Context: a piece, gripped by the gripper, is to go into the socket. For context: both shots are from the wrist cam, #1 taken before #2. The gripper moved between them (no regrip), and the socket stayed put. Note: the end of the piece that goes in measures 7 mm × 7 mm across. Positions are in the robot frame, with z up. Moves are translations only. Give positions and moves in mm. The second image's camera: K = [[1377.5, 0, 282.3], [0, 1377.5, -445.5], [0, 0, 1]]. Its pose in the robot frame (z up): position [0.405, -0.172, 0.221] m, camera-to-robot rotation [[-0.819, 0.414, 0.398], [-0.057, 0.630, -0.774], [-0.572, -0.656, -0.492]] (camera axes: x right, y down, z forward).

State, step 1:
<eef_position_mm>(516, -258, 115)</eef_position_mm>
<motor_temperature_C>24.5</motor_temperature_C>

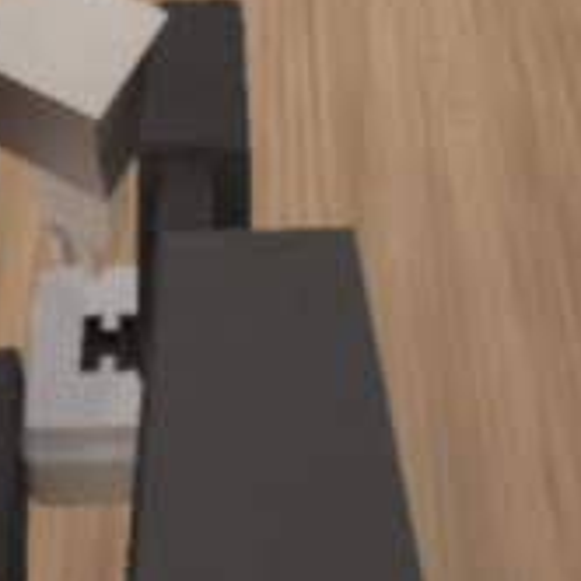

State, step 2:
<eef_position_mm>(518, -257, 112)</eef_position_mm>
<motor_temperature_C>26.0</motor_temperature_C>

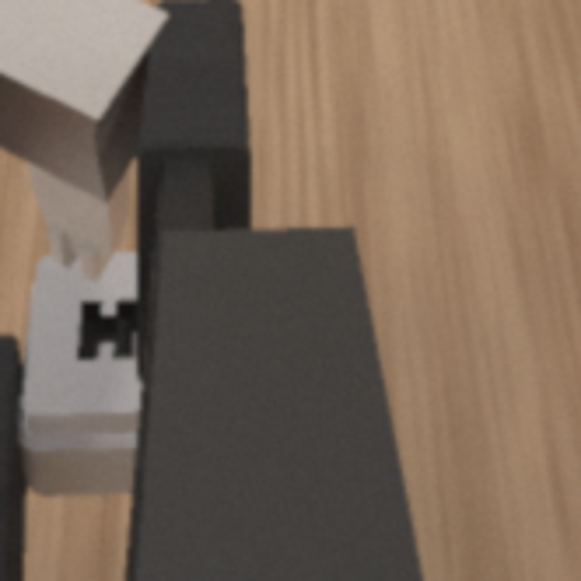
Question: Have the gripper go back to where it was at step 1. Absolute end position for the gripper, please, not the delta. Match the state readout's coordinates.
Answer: (516, -258, 115)

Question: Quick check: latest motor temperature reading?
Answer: 26.0 C

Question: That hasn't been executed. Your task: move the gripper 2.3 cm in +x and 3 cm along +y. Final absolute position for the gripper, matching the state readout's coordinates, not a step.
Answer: (541, -227, 112)
